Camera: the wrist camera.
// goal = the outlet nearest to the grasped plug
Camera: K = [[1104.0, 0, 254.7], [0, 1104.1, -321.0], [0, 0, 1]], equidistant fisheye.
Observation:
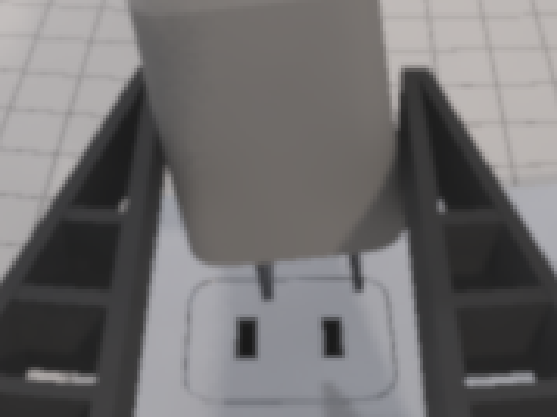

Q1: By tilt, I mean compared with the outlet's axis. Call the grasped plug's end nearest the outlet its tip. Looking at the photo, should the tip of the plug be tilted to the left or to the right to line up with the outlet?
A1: To the left.
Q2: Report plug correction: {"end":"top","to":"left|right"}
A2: {"end":"top","to":"right"}
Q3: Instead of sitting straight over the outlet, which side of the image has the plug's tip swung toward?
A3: Right
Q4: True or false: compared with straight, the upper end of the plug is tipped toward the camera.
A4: False
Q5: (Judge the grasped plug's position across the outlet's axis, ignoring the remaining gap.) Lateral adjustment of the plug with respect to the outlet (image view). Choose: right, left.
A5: Left
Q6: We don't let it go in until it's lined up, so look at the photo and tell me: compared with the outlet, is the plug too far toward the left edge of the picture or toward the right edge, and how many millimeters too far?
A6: Toward the right edge, 3 mm
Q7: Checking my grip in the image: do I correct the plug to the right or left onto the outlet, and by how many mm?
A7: Left, 3 mm
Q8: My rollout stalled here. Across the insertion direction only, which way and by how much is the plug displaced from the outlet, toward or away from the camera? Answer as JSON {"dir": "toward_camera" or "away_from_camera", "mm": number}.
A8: {"dir": "away_from_camera", "mm": 1}
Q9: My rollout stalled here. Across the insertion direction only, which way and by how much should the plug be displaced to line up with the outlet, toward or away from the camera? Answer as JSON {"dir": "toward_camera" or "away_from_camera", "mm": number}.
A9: {"dir": "toward_camera", "mm": 1}
